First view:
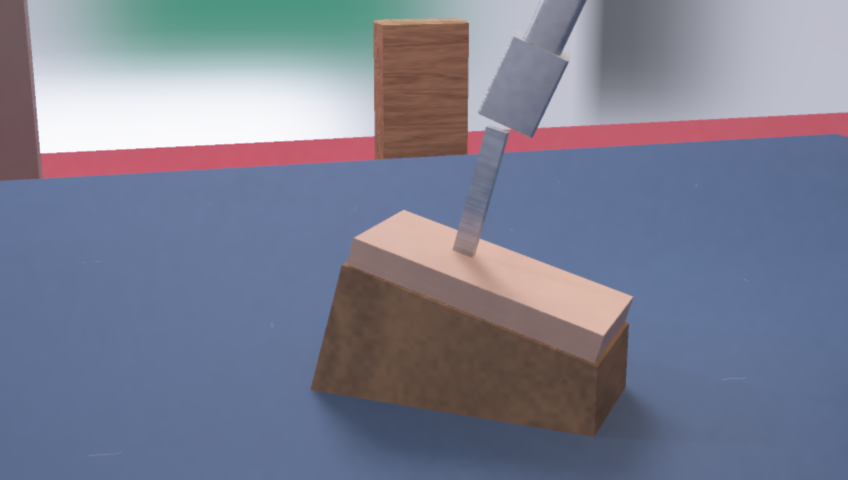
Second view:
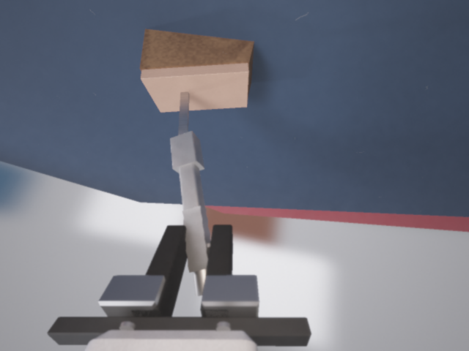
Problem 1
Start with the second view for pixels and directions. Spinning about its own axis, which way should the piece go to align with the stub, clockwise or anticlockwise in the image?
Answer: It should go clockwise.
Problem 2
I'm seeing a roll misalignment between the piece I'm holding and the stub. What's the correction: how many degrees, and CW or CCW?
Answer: 13° CW
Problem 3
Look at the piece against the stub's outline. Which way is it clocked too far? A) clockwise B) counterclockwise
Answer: B
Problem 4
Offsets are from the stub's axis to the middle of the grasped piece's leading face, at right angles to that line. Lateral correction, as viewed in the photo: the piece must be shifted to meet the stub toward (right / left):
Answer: Left
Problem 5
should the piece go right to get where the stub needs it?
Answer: no
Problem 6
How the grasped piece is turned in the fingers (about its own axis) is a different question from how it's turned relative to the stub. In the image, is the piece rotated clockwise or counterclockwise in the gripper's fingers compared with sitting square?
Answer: counterclockwise
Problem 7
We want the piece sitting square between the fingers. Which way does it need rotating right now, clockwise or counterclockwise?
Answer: It needs rotating clockwise, by 13°.
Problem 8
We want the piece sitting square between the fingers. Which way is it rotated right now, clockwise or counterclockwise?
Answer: Right now it's rotated counterclockwise, by 13°.
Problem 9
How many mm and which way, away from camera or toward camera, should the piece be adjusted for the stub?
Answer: 0.8 mm away from the camera.
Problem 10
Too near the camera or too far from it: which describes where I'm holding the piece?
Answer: Too near the camera.
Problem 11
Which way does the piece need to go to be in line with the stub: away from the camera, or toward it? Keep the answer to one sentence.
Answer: It needs to go away from the camera.
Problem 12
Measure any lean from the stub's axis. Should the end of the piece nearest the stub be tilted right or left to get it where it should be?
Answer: right
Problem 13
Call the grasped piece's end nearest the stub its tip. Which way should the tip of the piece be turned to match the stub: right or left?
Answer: Right
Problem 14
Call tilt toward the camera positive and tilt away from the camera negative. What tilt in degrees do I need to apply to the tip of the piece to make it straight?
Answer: +5°
